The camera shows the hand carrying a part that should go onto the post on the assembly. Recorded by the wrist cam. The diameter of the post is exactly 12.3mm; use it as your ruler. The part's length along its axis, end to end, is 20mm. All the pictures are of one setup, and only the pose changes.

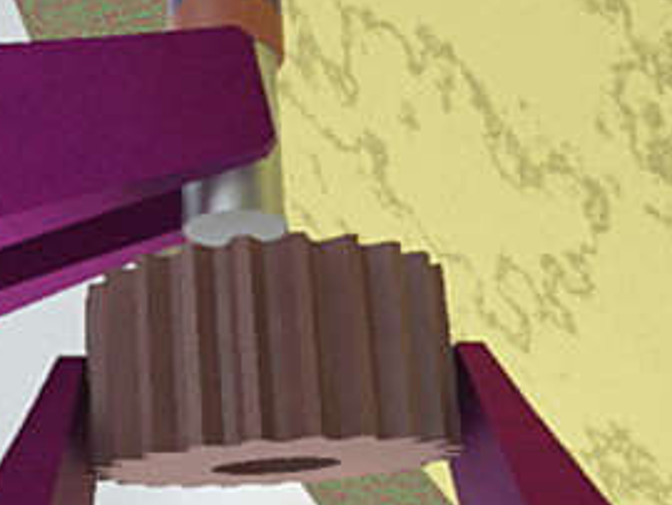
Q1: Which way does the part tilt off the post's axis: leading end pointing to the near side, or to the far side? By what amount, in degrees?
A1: near side, 1 deg

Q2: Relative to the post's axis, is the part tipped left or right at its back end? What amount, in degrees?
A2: right, 1 deg

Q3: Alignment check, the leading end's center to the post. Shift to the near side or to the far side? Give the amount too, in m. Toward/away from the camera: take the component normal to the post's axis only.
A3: far side, 0.0011 m

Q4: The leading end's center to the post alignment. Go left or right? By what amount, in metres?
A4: left, 0.0031 m

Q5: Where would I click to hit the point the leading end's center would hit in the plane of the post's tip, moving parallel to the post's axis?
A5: (260, 224)

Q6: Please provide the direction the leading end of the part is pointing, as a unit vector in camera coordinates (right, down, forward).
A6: [-0.06, -0.96, 0.26]

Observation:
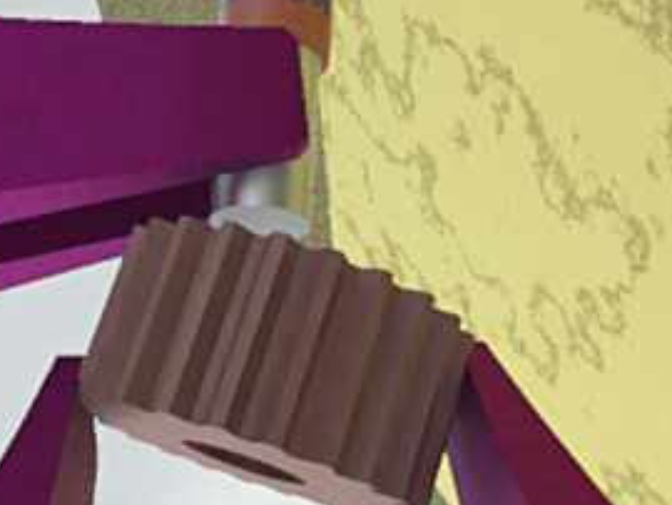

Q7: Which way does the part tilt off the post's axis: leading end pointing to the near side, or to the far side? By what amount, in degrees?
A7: near side, 1 deg

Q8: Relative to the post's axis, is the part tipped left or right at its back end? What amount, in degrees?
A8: left, 14 deg

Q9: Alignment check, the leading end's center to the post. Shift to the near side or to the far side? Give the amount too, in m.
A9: far side, 0.0042 m

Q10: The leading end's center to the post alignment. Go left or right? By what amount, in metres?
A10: left, 0.0053 m

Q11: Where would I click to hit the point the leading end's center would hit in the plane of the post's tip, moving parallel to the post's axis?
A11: (304, 214)

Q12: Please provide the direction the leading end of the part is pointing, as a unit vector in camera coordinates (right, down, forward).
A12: [0.32, -0.92, 0.24]

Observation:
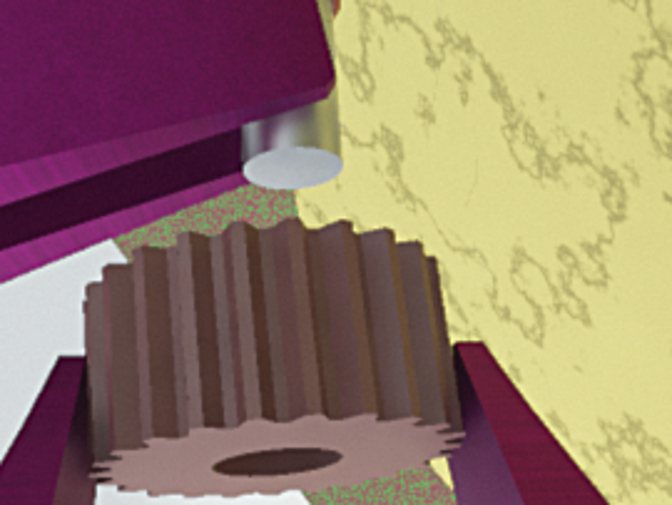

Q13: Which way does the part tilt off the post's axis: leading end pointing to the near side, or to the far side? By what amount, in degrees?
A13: far side, 3 deg

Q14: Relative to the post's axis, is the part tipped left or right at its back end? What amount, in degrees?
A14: right, 3 deg

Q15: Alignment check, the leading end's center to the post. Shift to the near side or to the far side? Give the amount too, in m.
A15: far side, 0.0025 m

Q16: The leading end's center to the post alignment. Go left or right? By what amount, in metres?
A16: right, 0.0046 m

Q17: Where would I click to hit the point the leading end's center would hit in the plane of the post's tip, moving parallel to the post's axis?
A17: (255, 162)

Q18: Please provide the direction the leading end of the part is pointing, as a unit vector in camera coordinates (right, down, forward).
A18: [-0.08, -0.94, 0.34]

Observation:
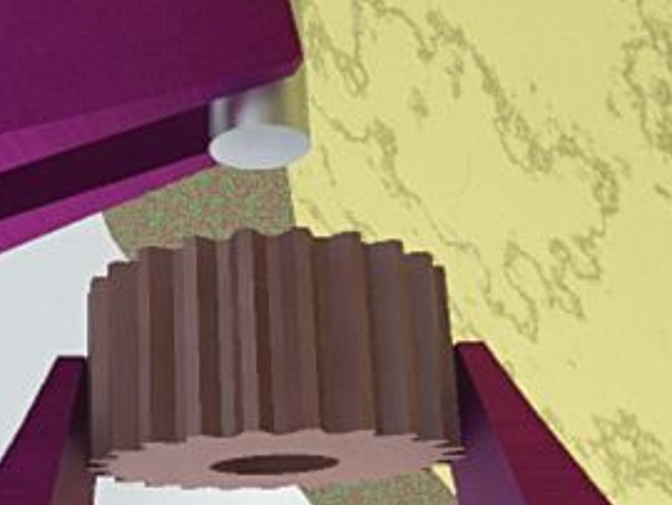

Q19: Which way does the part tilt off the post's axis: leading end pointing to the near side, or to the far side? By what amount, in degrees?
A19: 0 deg

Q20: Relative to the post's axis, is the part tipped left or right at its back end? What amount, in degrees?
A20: 0 deg

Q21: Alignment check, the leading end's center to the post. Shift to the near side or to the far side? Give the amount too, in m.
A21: 0.0000 m

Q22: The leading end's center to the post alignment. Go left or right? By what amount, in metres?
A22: 0.0000 m

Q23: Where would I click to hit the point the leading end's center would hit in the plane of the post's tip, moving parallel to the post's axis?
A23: (260, 148)

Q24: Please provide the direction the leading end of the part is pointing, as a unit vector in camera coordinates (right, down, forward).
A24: [-0.03, -0.96, 0.29]

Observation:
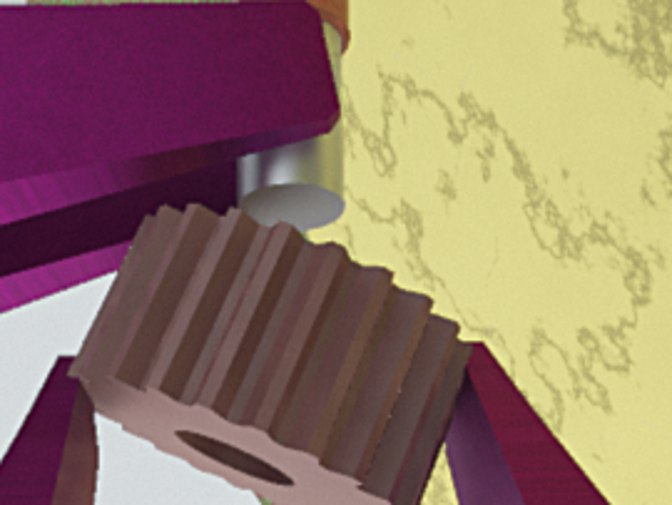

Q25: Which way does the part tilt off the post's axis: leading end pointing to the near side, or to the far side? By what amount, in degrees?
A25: near side, 2 deg

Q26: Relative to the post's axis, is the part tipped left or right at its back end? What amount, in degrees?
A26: left, 23 deg

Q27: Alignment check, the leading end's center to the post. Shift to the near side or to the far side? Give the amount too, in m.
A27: near side, 0.0060 m

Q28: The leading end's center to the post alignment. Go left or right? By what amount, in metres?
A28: left, 0.0013 m

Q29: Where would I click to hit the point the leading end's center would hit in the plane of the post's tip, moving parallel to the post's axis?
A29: (302, 231)

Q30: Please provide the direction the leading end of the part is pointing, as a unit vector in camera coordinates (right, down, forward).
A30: [0.40, -0.87, 0.28]

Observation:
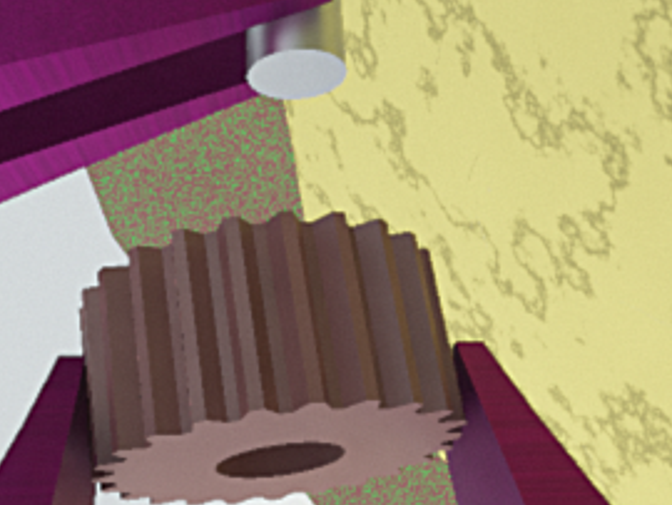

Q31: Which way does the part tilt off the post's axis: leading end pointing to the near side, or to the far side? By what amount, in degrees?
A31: far side, 5 deg

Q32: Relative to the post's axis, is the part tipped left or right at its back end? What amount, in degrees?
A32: right, 5 deg

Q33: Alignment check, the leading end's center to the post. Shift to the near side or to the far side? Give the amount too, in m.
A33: near side, 0.0002 m

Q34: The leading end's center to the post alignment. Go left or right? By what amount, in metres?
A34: right, 0.0062 m

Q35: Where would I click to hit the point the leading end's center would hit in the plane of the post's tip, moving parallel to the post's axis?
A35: (247, 78)

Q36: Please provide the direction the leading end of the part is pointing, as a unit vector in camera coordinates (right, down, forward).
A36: [-0.13, -0.92, 0.37]

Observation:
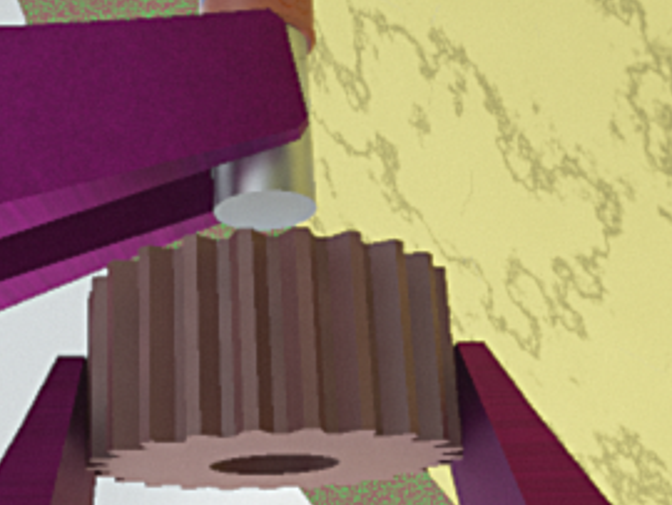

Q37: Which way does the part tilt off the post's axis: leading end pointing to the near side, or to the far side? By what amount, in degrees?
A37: 0 deg

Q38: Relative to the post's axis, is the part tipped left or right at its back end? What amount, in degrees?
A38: 0 deg

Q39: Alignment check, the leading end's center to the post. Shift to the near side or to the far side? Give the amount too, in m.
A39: far side, 0.0008 m

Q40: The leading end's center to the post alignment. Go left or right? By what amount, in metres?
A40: right, 0.0002 m

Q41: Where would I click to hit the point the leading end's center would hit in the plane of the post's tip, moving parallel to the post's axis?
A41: (263, 208)

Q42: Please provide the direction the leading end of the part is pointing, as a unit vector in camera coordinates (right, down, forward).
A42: [-0.03, -0.96, 0.29]

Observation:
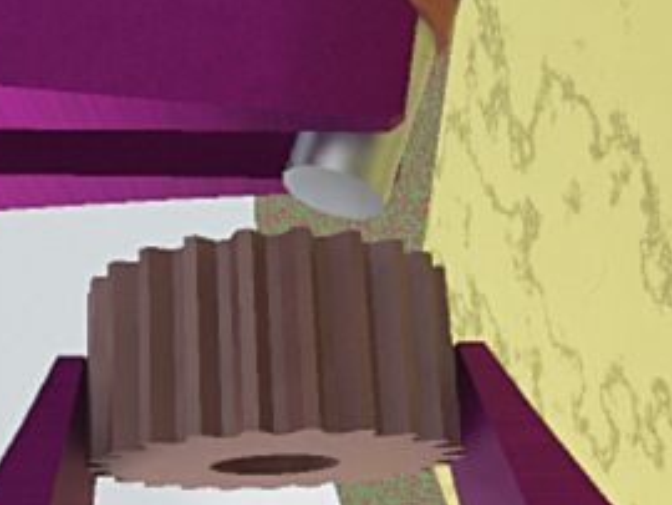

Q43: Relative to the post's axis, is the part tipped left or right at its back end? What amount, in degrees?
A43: right, 21 deg

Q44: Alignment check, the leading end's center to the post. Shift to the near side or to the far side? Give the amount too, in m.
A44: near side, 0.0039 m

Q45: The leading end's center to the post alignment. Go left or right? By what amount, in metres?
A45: right, 0.0035 m

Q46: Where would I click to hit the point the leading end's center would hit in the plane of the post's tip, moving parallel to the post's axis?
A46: (300, 196)

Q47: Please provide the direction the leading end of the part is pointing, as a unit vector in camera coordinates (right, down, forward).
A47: [-0.03, -0.96, 0.29]
